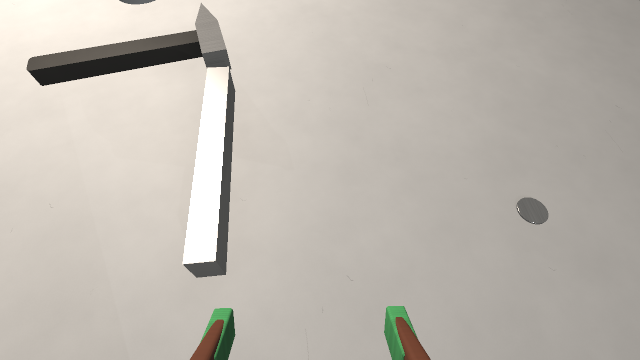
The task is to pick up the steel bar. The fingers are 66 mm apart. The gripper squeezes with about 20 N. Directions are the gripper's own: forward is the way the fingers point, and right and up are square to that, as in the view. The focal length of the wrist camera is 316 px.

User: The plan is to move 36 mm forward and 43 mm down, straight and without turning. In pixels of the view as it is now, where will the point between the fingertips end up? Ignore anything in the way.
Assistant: [310, 337]

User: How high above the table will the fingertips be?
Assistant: 34 mm

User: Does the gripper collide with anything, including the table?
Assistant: No
